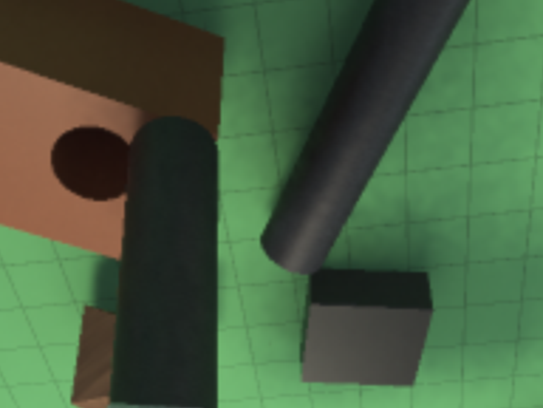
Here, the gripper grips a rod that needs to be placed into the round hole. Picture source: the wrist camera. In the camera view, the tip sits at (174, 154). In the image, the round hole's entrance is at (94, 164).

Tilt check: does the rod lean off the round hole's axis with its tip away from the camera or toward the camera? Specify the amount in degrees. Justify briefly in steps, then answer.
If it were straight, the rod would be seen about 35° from end-on
It's seen about 39° from end-on
Its rear end leans 39 - 35 = 4° away from the camera, so its tip points toward the camera
Answer: Toward, 4 degrees
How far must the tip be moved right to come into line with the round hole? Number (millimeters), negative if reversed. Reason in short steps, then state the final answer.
Tip at (174, 154), round hole at (94, 164)
Gap along the axis ≈ 3.8 mm
Pushed straight in, it lands at (175, 141)
Its miss has a component of 76.5 px right
Scale that way ≈ 5.7 px/mm
Offset = 76.5 / 5.7 = 13.4 mm
Answer: -13.4
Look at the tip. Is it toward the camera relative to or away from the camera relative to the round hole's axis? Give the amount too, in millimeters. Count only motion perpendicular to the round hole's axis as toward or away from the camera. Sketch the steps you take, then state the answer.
Tip at (174, 154), round hole at (94, 164)
Gap along the axis ≈ 3.8 mm
Pushed straight in, it lands at (175, 141)
Its miss has a component of 38.7 px toward the camera
Scale that way ≈ 4.8 px/mm
Offset = 38.7 / 4.8 = 8.1 mm
Answer: Toward, 8.1 mm
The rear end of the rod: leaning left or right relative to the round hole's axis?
Right
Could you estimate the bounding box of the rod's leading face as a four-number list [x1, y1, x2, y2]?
[129, 116, 218, 189]
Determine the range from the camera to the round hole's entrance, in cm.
18.7 cm
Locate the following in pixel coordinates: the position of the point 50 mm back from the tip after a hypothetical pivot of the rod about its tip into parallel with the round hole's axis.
(152, 364)
